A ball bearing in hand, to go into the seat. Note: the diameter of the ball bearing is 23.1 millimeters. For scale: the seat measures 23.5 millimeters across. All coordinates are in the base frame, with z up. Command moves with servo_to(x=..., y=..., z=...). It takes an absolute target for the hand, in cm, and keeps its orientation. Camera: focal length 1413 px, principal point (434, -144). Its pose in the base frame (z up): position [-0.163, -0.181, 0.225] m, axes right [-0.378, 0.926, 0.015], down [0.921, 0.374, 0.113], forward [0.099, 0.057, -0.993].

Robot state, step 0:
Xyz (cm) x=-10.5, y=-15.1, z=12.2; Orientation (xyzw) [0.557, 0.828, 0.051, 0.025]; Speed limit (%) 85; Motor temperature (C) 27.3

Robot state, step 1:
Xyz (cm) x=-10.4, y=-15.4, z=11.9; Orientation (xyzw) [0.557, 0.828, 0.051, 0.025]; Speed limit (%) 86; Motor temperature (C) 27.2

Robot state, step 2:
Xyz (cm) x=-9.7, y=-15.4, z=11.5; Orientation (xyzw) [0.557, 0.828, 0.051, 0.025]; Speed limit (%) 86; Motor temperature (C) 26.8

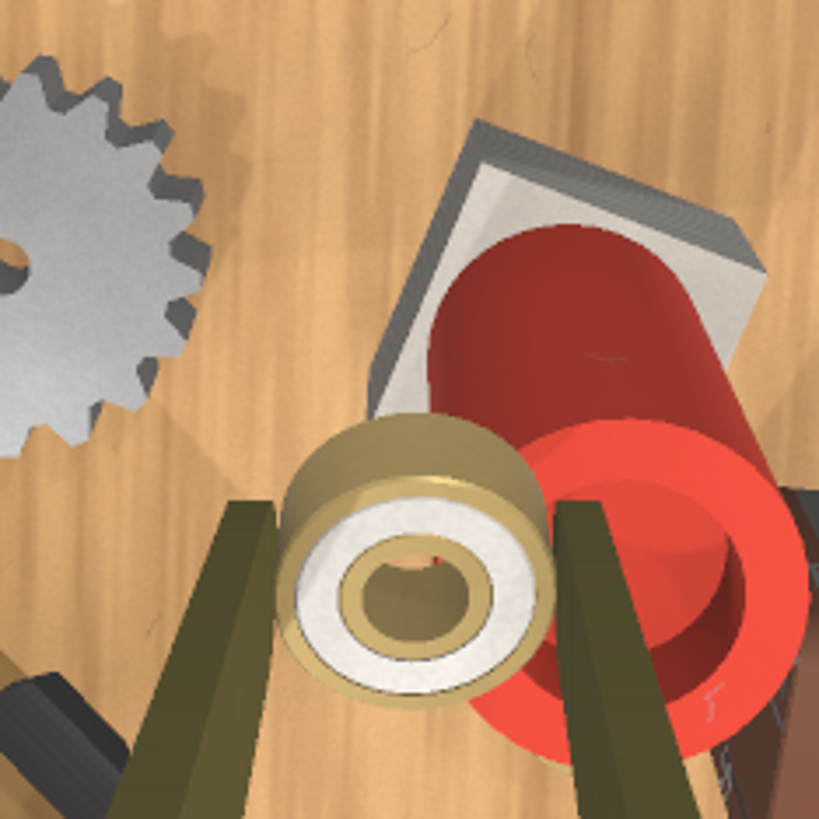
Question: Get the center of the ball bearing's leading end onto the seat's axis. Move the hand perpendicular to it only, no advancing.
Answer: servo_to(x=-9.2, y=-13.1, z=11.5)
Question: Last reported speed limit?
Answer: 86%
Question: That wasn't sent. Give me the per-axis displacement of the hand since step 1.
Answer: x=0.7, y=0.0, z=-0.4
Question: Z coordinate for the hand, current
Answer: 11.5
